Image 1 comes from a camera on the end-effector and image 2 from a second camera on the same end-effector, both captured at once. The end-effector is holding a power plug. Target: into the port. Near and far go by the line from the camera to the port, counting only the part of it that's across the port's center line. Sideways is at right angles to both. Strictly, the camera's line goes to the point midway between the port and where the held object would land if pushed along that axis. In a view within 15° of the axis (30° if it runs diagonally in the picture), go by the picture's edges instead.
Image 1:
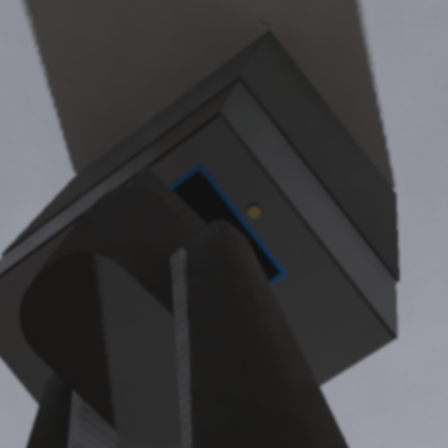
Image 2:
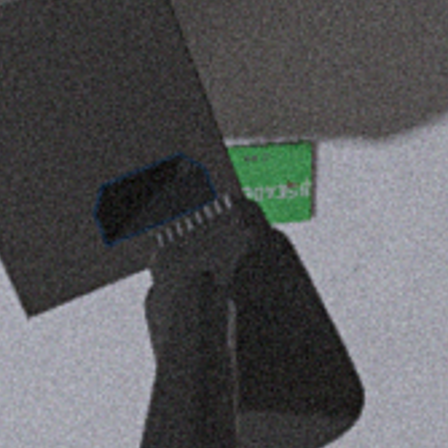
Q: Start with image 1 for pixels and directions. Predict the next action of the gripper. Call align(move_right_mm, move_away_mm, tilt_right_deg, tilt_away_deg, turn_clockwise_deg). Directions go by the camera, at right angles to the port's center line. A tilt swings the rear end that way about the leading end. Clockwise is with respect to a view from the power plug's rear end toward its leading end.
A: align(5.6, 4.1, -1, 2, 8)
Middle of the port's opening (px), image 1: (214,239)
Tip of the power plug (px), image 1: (173,239)
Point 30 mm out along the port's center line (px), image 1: (182,312)
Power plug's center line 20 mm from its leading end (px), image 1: (150,286)
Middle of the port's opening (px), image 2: (151,196)
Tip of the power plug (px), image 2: (205,237)
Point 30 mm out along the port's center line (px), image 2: (177,292)
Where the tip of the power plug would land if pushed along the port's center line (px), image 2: (187,186)
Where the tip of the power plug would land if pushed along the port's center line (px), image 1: (192,203)
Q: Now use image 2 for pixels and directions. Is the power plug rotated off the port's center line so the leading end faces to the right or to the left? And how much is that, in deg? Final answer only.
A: 0.4° left
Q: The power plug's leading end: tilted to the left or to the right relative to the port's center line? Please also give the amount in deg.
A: 0.4° left
